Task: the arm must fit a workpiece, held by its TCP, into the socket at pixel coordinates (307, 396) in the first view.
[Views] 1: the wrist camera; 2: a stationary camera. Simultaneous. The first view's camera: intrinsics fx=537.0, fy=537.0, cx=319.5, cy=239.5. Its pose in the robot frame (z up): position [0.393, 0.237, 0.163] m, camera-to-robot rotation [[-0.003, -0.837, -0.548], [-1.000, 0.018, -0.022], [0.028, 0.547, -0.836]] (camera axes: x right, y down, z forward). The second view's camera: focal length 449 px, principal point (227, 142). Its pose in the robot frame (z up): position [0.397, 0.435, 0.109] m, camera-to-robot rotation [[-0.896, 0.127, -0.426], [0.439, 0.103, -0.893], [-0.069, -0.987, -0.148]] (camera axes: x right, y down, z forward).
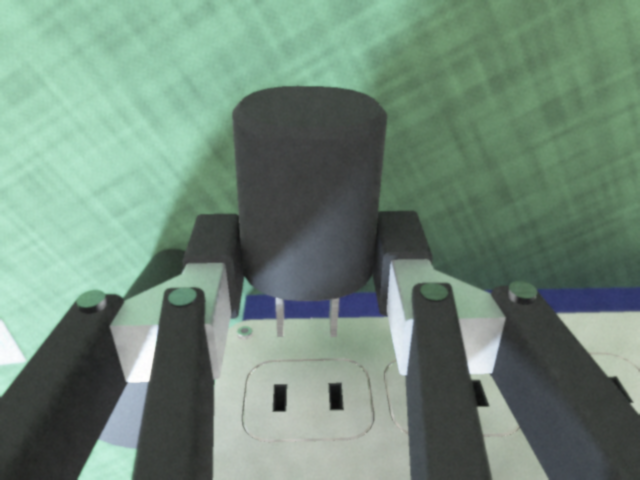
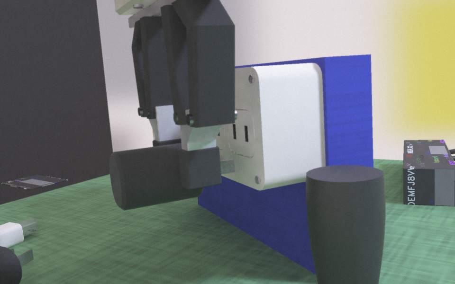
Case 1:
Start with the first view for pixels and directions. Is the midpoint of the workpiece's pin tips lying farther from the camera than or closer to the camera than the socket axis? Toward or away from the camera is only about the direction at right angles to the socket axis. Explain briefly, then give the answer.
The first view: tip at (306, 329), socket at (307, 396)
The second view: tip at (229, 163), socket at (240, 132)
Let g be the gap along the axis, d the offset away from the first view's camera, and s the offset to the right in the first view
s ≈ 0.1 mm
In the first view it looks 15.8 mm out along the axis: 0.65 g + 0.76 d = 15.8
In the second view it looks 14.3 mm across the axis (down is positive): 0.99 d - 0.14 s = 14.3
Solving: g = 7.4 mm, d = 14.5 mm
Answer: farther
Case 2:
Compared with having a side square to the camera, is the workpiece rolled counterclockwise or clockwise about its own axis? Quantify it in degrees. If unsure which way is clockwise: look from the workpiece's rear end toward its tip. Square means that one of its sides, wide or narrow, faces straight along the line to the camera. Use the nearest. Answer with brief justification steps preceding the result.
Across its tip, its midline runs from (277, 329) to (336, 329)
Square to the camera, that would run from (277, 328) to (336, 329)
So it's rolled about 1° counterclockwise
Answer: counterclockwise, 1°
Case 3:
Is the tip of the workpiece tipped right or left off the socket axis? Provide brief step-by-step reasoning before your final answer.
Tip at (306, 329)
50 mm back along its center line: (309, 134)
If it were straight, that would be at (302, 134)
The difference has a component of 7.1 px right
At about 5.22 px/mm, that's 7.1 / 5.22 = 1.4 mm
Its rear end leans asin(1.4 / 50) = 2° that way, so its tip points left
Answer: left
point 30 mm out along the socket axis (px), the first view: (305, 293)
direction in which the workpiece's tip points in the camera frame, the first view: [-0.02, 0.84, 0.55]
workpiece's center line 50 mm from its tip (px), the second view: (128, 179)
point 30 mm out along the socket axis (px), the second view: (183, 140)
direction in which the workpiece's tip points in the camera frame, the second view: [0.91, -0.12, 0.40]
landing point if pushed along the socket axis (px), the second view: (242, 161)
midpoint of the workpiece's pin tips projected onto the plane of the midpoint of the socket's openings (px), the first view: (307, 351)
